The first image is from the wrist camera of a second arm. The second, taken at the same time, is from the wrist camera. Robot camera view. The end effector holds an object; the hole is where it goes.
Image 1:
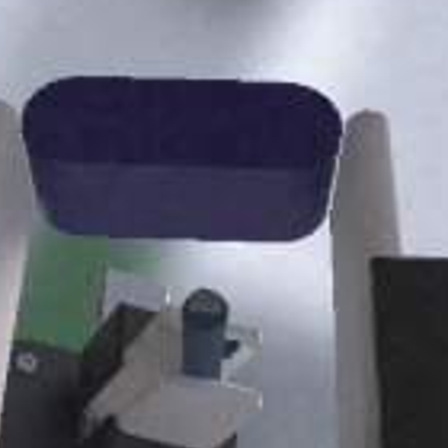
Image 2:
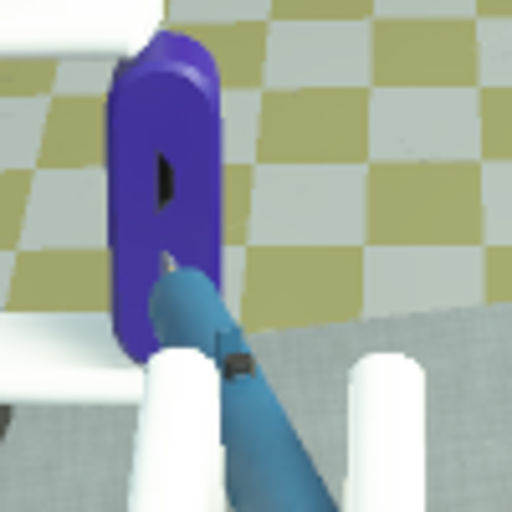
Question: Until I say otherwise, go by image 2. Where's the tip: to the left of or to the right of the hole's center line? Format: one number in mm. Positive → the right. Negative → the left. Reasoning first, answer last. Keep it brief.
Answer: Tip at (164, 267), hole at (165, 181)
Gap along the axis ≈ 23.1 mm
Pushed straight in, it lands at (169, 195)
Its miss has a component of 5.1 px to the right
Scale that way ≈ 9.46 px/mm
Offset = 5.1 / 9.46 = 0.5 mm
Answer: 0.5
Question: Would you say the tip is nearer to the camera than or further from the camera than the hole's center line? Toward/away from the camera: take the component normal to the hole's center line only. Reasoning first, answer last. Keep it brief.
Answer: Image 2: tip at (164, 267), hole at (165, 181)
Image 1: tip at (206, 289), hole at (220, 202)
Let g be the gap along the axis, d the offset away from image 2's camera, and s the offset to the right in image 2
s ≈ 0.5 mm
In image 2 it looks 8.0 mm out along the axis: 0.28 g + 0.96 d - 0.01 s = 8.0
In image 1 it looks 12.4 mm out along the axis: 0.55 g + 0.08 d - 0.83 s = 12.4
Solving: g = 23.1 mm, d = 1.6 mm
Answer: further
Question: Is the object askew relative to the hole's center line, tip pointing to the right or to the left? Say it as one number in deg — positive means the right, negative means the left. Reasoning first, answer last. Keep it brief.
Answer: Tip at (164, 267)
30 mm back along its center line: (228, 396)
If it were straight, that would be at (156, 397)
The difference has a component of 72.4 px to the right
At about 12.98 px/mm, that's 72.4 / 12.98 = 5.6 mm
Its rear end leans asin(5.6 / 30) = 11° that way, so its tip points to the left
Answer: -11
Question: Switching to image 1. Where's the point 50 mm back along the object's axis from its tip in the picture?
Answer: (202, 372)
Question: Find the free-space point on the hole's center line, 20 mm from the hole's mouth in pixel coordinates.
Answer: (217, 282)
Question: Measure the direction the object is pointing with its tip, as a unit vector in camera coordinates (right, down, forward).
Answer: [-0.03, -0.39, -0.92]
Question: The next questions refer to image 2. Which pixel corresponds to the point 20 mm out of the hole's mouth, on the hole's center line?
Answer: (160, 241)
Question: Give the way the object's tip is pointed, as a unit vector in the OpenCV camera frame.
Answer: [-0.21, -0.46, 0.86]
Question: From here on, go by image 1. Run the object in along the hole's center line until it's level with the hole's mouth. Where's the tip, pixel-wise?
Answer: (208, 199)
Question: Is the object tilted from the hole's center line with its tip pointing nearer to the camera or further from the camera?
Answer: nearer
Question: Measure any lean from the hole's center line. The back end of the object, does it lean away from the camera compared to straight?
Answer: Yes
